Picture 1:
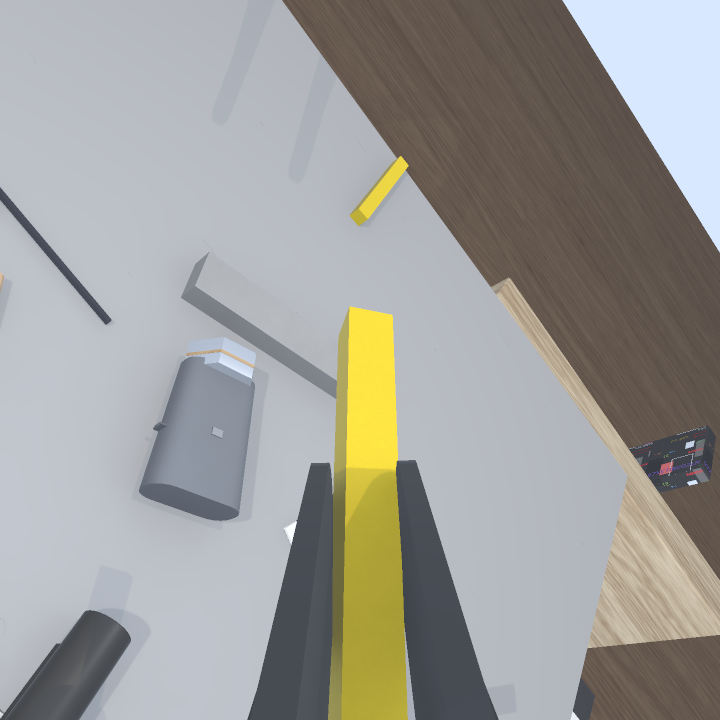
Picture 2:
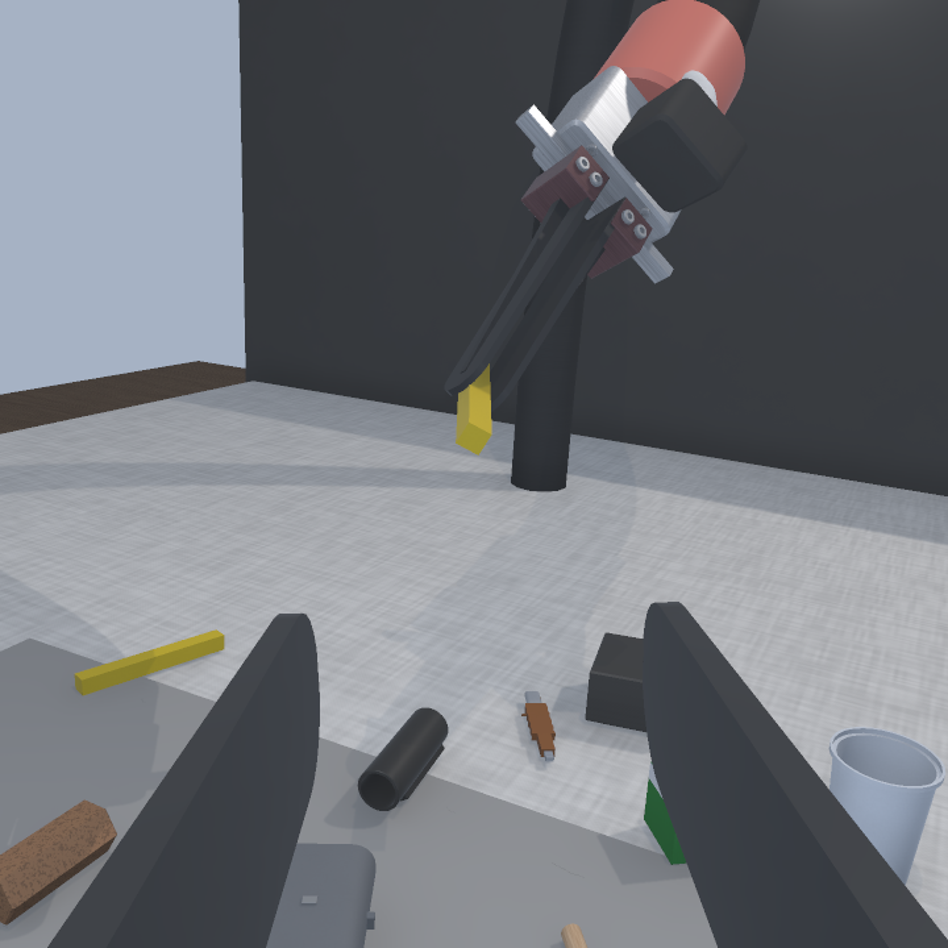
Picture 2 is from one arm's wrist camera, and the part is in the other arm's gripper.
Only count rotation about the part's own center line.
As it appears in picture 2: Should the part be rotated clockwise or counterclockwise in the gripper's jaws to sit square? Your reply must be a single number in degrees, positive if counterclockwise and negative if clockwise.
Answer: -16.6

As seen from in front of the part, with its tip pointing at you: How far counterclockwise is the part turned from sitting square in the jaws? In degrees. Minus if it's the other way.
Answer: 16.6

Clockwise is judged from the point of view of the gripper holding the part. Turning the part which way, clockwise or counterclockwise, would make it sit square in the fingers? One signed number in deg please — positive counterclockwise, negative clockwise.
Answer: 16.6

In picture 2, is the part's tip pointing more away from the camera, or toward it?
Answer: toward
